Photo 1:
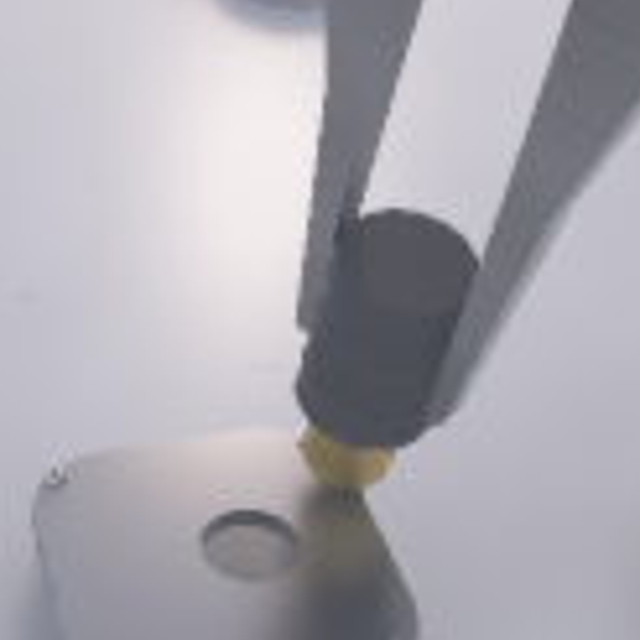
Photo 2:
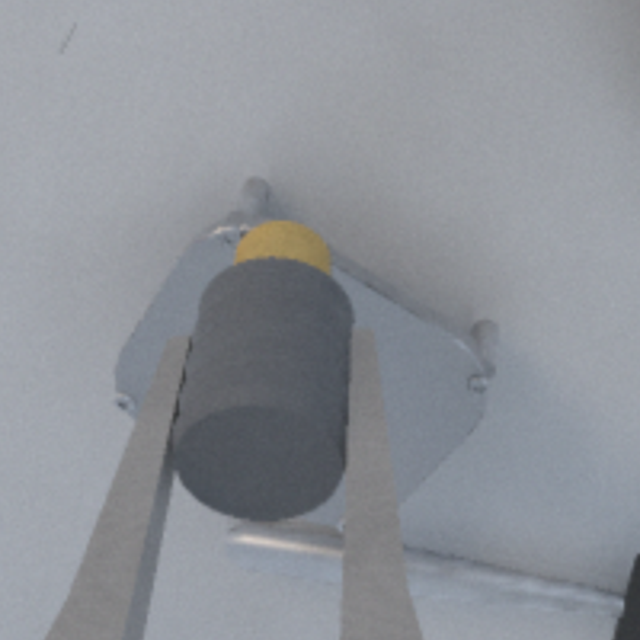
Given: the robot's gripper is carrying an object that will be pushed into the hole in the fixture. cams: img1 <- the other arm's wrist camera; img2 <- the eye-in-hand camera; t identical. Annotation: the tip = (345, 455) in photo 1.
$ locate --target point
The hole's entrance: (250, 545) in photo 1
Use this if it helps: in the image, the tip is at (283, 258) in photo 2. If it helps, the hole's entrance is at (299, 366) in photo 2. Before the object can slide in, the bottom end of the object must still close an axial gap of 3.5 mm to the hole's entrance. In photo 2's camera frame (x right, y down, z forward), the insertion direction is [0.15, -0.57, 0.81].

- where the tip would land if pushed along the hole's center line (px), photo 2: (288, 246)
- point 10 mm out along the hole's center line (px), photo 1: (255, 500)
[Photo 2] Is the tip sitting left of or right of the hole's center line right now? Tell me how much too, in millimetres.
8.9 mm left
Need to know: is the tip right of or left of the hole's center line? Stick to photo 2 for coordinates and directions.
left
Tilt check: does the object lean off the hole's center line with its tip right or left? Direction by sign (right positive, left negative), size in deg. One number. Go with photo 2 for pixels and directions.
-9.5
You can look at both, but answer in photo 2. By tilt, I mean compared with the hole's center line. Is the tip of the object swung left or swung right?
It's swung left.
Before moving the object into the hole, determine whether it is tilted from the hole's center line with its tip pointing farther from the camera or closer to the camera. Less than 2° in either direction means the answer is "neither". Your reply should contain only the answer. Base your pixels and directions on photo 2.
neither
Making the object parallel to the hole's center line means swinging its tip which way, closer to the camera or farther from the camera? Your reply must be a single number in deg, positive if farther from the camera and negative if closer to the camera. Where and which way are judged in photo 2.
-0.1
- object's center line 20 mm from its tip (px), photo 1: (371, 376)
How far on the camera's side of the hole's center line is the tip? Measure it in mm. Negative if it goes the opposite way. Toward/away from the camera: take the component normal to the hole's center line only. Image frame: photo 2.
23.0
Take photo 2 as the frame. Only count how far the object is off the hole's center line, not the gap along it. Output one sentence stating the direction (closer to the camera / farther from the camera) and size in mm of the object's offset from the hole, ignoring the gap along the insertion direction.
The object is 23.0 mm closer to the camera.
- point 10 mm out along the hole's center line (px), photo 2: (286, 402)
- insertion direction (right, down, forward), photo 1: [-0.06, 0.65, 0.76]
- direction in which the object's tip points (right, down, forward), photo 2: [0.00, -0.62, 0.78]
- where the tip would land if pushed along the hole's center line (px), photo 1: (343, 471)
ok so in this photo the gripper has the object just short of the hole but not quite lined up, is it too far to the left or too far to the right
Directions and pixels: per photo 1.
too far to the right
